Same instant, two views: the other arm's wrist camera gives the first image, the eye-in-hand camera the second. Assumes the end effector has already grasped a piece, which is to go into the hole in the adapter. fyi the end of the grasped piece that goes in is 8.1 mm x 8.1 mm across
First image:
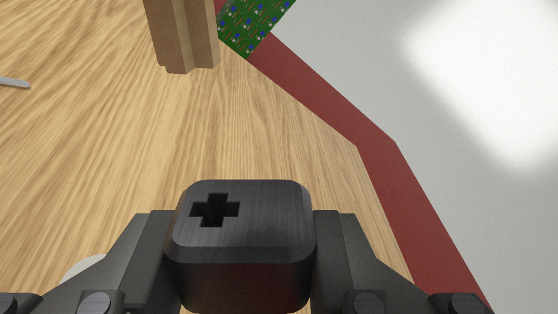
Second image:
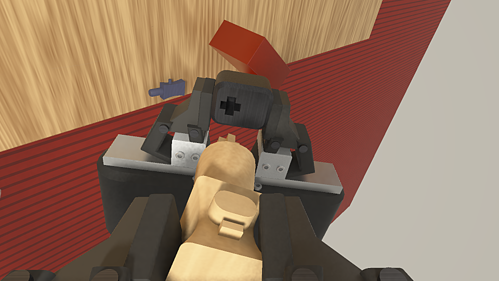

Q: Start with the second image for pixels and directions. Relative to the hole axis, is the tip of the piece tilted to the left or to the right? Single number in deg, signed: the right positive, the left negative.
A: 1

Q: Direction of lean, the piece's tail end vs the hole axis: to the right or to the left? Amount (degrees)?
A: left, 1°

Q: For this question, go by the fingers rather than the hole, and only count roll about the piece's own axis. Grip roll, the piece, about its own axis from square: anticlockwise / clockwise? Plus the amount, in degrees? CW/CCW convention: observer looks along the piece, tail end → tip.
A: clockwise, 22°

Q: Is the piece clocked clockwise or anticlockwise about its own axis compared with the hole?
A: clockwise

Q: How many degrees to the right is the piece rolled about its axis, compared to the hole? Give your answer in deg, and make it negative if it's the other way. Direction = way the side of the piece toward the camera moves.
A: 12

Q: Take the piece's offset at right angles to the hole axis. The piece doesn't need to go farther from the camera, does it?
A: No, it doesn't.

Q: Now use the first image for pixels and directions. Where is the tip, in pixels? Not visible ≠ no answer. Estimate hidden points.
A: (190, 64)

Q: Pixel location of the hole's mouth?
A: (214, 208)

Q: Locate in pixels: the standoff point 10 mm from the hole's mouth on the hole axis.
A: (208, 168)

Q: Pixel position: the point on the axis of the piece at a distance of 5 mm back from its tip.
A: (183, 26)

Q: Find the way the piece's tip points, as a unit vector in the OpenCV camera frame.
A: [0.02, 0.82, 0.57]

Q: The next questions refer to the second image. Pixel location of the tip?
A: (228, 142)

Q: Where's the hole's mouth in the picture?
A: (230, 106)

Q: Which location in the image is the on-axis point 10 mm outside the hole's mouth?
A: (229, 116)

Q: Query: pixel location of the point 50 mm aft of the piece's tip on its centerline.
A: (215, 258)

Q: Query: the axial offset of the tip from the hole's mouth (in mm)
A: 29.3 mm

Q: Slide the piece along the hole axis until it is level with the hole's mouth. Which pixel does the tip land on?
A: (230, 109)

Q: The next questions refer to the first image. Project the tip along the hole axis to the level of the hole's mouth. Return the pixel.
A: (215, 214)

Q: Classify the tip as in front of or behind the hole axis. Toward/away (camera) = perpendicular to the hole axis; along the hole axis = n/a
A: in front

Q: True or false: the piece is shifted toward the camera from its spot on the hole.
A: True
